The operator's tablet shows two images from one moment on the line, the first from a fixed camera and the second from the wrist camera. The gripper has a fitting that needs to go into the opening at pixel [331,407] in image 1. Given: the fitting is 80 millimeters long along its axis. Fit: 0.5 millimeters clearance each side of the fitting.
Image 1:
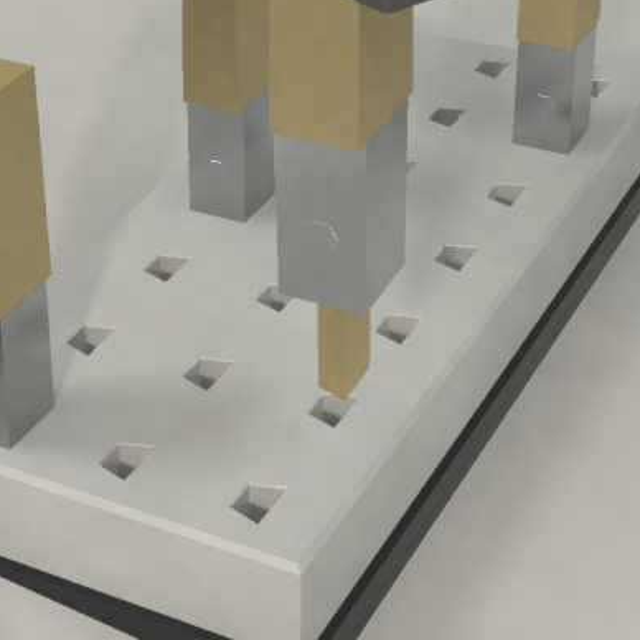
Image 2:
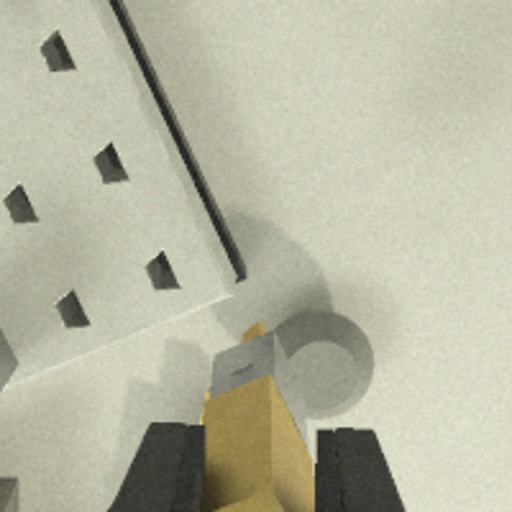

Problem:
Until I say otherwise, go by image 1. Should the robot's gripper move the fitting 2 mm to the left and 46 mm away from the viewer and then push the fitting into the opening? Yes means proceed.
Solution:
No. Tilt the fitting's tail end 2° away from the viewer, pivoting on its tip. Then make that move, and guide it straight in.
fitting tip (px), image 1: (342, 380)
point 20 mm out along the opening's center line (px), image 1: (332, 305)
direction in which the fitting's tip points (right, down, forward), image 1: [0.05, 0.88, 0.48]
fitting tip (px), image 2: (258, 340)
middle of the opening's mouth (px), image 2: (109, 166)
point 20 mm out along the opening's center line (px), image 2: (95, 183)
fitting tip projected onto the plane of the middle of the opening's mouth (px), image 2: (261, 289)
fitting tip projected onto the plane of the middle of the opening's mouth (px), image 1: (338, 587)
